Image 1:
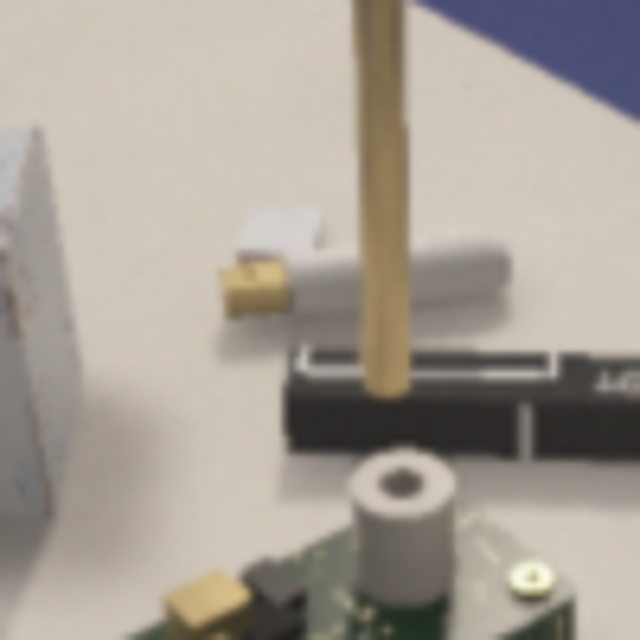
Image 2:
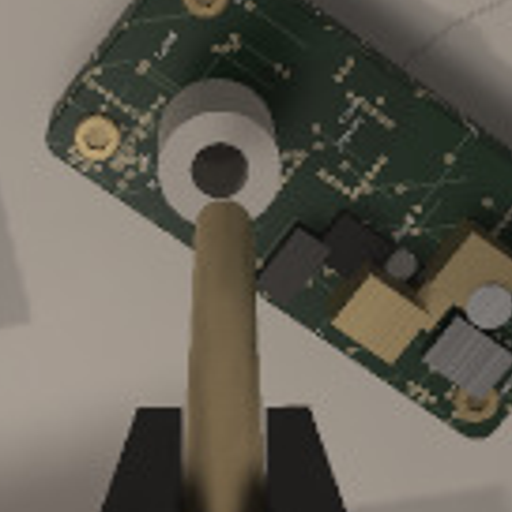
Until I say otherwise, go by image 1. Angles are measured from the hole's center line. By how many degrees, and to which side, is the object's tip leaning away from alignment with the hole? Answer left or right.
2 degrees, left
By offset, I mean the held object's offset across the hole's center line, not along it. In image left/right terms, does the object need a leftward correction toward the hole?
No
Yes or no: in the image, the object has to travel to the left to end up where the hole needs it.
No
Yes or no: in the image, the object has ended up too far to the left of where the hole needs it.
Yes
